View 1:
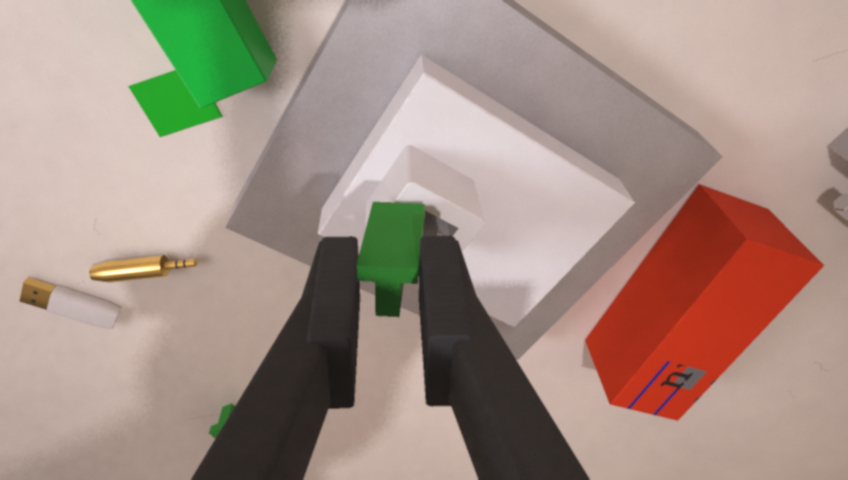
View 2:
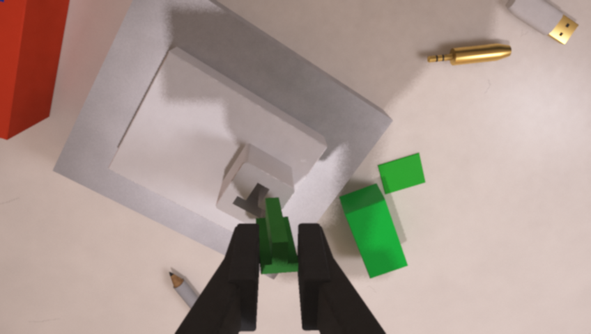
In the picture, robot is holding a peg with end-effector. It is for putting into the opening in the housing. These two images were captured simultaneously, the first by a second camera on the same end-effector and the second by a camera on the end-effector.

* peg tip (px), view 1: (398, 225)
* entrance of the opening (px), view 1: (424, 235)
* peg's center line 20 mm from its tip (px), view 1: (392, 262)
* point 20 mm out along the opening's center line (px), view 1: (427, 275)
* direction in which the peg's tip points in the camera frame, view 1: [0.05, -0.51, 0.86]
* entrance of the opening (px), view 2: (255, 198)
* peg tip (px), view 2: (272, 211)
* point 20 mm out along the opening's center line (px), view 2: (253, 220)
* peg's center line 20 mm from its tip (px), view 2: (276, 237)
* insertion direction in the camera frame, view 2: [-0.04, -0.38, 0.92]
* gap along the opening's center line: 3 mm
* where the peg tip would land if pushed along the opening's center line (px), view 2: (272, 209)
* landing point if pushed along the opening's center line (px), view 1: (398, 220)

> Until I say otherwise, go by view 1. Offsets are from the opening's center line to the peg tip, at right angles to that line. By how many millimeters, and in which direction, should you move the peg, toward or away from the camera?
6 mm away from the camera

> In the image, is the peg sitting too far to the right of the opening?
No

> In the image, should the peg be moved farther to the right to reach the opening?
Yes

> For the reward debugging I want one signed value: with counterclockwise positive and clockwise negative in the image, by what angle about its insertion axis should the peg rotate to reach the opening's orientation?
-31°

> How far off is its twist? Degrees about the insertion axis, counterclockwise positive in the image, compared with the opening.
+31

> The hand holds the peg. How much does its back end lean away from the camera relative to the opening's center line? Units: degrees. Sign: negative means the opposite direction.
-4

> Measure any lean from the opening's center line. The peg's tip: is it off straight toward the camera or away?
Away, by 4°.

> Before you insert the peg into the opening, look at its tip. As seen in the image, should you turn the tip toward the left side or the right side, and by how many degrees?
The left side, 5 degrees

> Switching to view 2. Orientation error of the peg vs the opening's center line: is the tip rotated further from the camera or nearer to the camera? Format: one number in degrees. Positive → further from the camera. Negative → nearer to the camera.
-3
